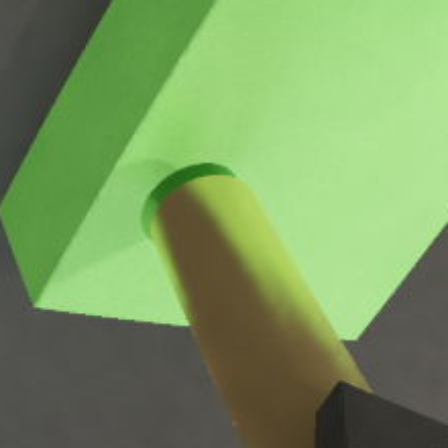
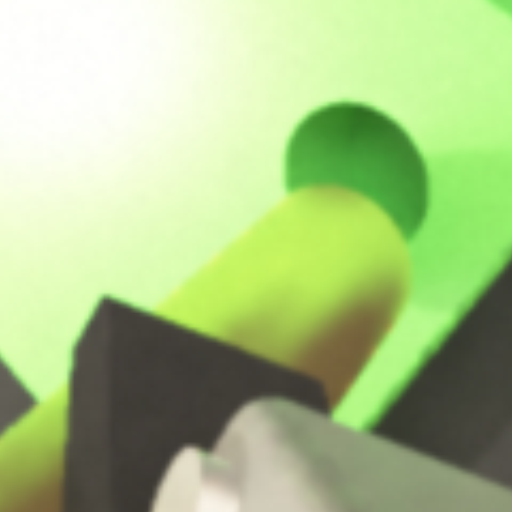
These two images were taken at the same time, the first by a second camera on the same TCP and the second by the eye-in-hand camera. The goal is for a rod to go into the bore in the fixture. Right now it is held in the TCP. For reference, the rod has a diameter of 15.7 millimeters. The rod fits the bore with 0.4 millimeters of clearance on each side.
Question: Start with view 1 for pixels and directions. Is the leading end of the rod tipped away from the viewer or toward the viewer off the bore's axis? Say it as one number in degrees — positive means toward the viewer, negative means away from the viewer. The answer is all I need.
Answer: -3.2
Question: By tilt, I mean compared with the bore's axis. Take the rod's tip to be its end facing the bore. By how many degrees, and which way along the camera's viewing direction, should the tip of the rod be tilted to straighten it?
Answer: 3.2° toward the camera
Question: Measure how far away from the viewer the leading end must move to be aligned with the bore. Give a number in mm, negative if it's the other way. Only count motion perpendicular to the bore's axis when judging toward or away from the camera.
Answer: 6.1
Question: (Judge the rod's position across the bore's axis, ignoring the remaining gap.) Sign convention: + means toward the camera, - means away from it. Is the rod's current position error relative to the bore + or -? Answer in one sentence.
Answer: The error is +.
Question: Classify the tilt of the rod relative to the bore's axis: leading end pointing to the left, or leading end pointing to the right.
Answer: Right
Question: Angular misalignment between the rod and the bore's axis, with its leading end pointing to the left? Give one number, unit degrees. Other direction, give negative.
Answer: -4.4
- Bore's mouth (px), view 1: (191, 206)
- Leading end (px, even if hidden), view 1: (201, 213)
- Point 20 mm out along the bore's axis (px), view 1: (249, 298)
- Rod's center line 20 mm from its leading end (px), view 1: (252, 315)
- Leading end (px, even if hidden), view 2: (337, 260)
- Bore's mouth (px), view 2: (353, 179)
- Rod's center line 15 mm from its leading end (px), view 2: (287, 315)
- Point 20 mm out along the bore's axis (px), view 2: (272, 230)
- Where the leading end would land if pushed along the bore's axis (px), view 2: (366, 239)
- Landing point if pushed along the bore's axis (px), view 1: (180, 179)
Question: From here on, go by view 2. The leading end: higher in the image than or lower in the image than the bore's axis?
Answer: Lower
